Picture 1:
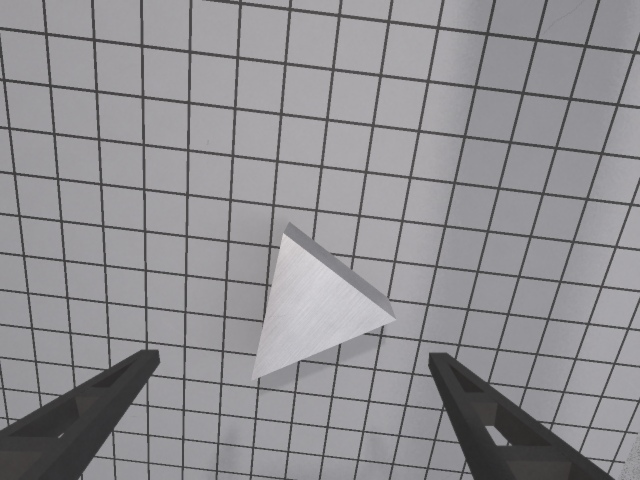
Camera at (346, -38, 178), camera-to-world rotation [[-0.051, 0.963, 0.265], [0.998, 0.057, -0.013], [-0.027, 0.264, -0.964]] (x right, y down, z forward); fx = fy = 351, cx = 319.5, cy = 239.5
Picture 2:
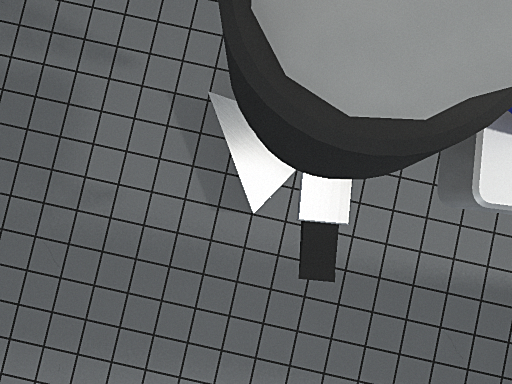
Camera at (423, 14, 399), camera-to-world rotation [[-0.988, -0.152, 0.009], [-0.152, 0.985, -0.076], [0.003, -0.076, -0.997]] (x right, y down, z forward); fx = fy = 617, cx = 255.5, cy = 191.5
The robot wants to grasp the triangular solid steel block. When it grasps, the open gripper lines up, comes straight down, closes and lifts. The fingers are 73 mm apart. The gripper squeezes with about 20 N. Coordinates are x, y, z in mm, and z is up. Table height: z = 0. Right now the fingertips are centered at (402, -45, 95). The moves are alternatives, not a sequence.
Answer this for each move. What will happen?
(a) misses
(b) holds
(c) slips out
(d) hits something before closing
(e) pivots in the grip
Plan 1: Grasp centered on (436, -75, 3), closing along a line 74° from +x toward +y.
d
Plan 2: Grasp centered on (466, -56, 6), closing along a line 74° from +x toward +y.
c
